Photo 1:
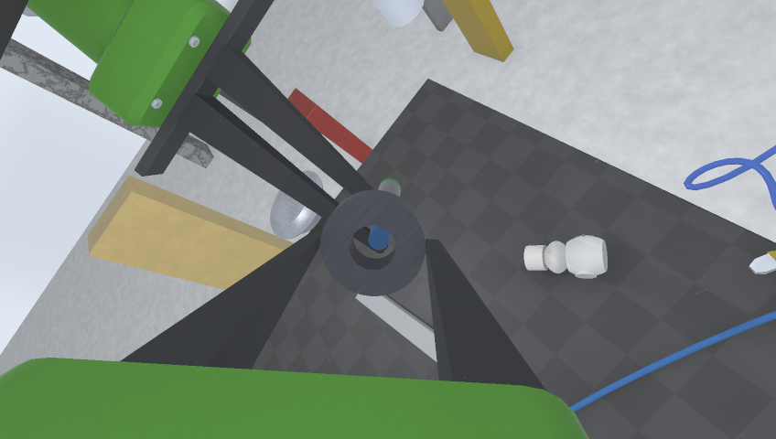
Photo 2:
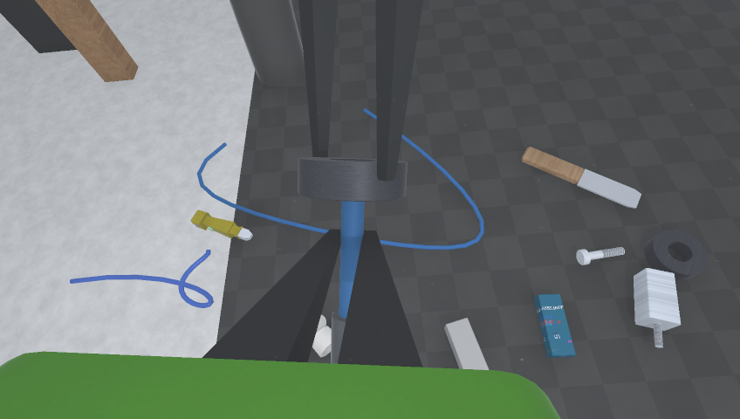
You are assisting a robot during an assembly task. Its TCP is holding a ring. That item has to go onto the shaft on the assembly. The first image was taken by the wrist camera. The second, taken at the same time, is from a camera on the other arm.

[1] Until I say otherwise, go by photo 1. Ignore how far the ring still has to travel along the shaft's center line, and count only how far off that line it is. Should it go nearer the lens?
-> No
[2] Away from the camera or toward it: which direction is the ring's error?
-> Toward the camera.
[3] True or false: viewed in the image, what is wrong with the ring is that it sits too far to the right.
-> False
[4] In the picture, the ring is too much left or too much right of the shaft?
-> Too much left
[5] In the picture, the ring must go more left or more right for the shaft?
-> More right
